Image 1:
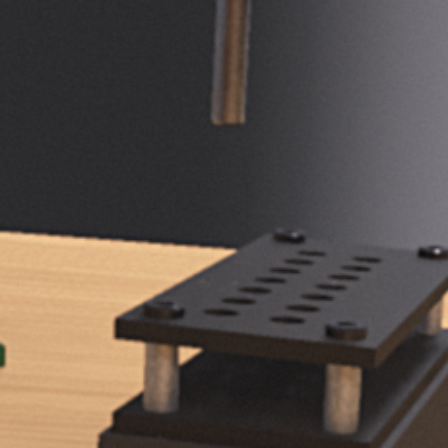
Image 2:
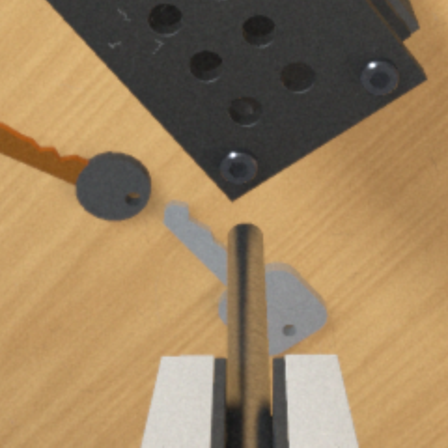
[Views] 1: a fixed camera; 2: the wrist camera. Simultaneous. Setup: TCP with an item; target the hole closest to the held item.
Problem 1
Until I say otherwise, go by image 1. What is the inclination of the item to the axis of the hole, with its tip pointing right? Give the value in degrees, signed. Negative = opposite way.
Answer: 0
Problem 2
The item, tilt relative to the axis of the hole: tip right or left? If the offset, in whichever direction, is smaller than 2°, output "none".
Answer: none
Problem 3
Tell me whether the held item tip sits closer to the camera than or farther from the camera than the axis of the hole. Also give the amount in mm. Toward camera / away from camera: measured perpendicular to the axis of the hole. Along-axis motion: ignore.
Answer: farther, 0.1 mm
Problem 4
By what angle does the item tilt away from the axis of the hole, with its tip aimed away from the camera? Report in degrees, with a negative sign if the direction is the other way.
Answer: 1
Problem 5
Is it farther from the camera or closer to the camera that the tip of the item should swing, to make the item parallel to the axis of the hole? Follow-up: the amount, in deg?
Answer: closer, 1°
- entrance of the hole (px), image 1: [220, 312]
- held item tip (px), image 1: [227, 123]
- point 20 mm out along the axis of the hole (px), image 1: [226, 176]
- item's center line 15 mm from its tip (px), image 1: [233, 15]
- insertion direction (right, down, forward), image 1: [-0.10, 0.95, 0.29]
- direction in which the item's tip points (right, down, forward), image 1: [-0.11, 0.95, 0.30]
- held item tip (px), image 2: [245, 235]
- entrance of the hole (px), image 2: [245, 111]
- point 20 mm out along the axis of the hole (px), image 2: [246, 196]
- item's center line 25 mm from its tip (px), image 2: [249, 407]
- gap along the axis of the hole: 27.6 mm
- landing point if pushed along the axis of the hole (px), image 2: [244, 112]
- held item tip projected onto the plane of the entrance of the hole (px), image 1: [219, 312]
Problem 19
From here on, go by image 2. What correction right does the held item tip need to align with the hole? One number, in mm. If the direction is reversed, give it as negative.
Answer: 0.2
